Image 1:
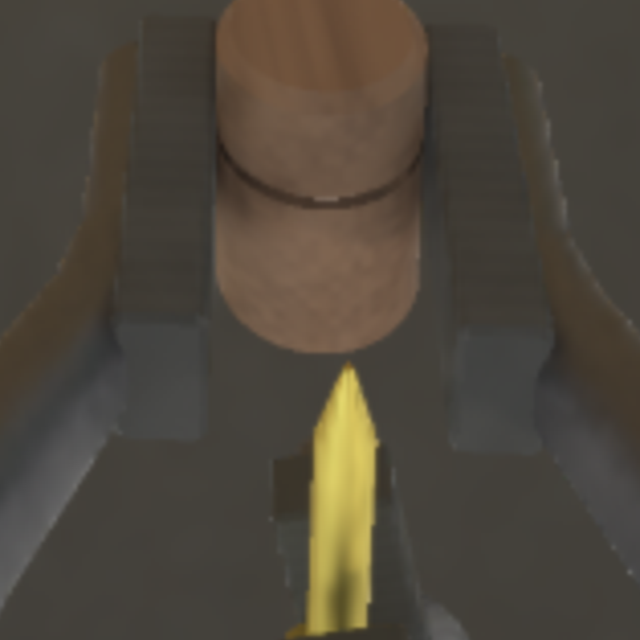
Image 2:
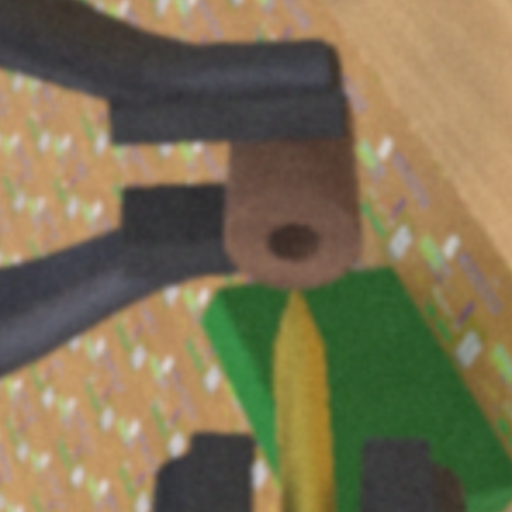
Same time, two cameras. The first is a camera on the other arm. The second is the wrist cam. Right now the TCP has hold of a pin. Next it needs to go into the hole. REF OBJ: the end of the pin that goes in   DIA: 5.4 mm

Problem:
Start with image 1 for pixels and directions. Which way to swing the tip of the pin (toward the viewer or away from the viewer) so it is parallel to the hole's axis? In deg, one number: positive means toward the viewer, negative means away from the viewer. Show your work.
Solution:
Tip at [348, 367]
30 mm back along its center line: [337, 621]
If it were straight, that would be at [341, 630]
The difference has a component of 8.6 px away from the viewer
At about 11.15 px/mm, that's 8.6 / 11.15 = 0.8 mm
Its back end leans asin(0.8 / 30) = 2° that way, so its tip points toward the viewer
Answer: -2

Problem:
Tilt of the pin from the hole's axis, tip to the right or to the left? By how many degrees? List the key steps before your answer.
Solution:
Tip at [348, 367]
30 mm back along its center line: [337, 621]
If it were straight, that would be at [341, 630]
The difference has a component of 4.6 px to the left
At about 11.07 px/mm, that's 4.6 / 11.07 = 0.4 mm
Its back end leans asin(0.4 / 30) = 1° that way, so its tip points to the right
Answer: Right, 1°

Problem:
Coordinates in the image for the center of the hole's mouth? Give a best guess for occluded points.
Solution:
[316, 270]

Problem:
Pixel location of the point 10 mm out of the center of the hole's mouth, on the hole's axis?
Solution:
[314, 365]

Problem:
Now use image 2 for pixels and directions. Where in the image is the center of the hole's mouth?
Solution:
[293, 243]

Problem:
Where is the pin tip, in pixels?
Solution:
[295, 291]

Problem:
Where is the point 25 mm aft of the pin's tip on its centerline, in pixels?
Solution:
[306, 490]

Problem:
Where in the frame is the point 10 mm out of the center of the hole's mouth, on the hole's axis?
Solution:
[295, 307]

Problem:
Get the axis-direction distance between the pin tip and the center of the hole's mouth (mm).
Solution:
10.1 mm

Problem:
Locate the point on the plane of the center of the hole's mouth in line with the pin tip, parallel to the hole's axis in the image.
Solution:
[294, 225]

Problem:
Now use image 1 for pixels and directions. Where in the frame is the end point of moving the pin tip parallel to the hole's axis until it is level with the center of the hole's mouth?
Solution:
[351, 271]
